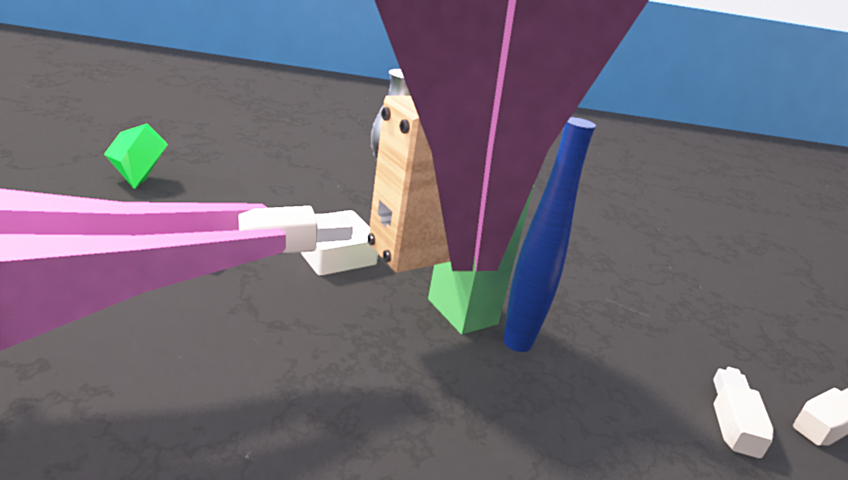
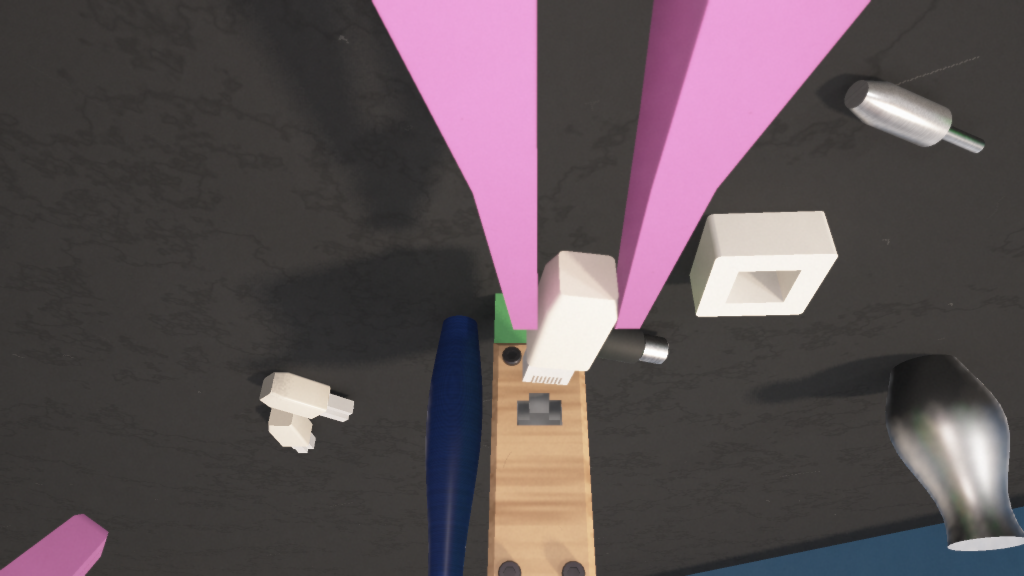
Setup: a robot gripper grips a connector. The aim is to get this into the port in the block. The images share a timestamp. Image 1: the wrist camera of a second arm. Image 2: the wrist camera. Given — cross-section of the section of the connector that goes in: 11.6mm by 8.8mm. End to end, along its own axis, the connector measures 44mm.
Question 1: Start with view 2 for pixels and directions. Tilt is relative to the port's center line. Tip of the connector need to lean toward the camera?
No
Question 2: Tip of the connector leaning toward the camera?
Yes
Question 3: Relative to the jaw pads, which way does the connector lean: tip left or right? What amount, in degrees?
Left, 11°
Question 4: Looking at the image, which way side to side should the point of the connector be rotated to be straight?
Right
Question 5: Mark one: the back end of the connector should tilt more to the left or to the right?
left
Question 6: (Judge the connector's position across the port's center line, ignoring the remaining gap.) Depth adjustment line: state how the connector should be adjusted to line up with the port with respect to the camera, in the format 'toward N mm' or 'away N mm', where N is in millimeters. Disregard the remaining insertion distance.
toward 5 mm
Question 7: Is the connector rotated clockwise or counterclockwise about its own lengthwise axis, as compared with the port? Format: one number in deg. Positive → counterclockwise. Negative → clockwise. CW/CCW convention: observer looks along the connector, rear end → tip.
0
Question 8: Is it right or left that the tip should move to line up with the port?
Left
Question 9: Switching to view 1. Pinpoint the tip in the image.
[349, 226]
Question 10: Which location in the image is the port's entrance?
[384, 212]
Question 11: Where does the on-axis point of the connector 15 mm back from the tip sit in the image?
[313, 228]
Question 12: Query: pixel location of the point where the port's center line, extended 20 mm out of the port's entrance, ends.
[341, 218]
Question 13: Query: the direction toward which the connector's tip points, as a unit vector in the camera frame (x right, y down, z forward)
[0.94, -0.07, 0.34]
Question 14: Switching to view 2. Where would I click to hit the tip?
[544, 372]
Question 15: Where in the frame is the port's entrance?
[539, 412]
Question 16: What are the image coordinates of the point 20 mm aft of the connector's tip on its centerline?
[561, 333]
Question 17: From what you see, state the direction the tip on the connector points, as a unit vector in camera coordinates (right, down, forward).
[-0.16, 0.56, 0.81]
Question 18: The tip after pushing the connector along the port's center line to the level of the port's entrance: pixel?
[544, 395]
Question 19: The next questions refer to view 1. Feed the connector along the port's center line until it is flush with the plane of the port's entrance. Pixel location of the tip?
[382, 221]
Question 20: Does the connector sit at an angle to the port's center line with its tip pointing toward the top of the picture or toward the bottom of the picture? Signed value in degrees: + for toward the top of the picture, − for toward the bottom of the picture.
-4
